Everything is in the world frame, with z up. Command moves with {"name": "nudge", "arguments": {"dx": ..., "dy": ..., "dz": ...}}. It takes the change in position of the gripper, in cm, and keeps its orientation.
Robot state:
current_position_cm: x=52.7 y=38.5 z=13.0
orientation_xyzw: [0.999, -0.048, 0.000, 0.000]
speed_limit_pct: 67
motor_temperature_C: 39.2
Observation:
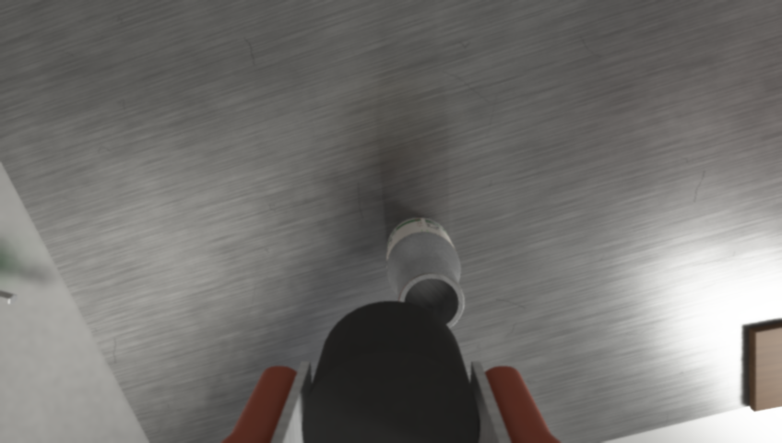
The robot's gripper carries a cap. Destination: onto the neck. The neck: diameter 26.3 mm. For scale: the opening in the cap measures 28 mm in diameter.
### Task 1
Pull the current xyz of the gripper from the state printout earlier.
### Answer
x=52.7 y=38.5 z=13.0
